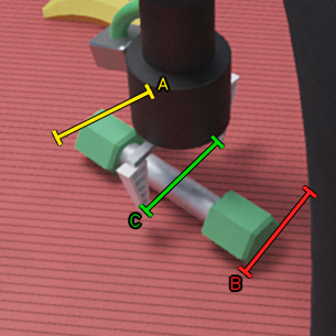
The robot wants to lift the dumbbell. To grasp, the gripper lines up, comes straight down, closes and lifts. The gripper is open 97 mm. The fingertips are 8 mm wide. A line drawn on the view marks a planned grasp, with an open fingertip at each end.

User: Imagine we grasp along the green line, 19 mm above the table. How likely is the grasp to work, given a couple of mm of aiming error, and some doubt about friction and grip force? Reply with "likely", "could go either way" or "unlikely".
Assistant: likely
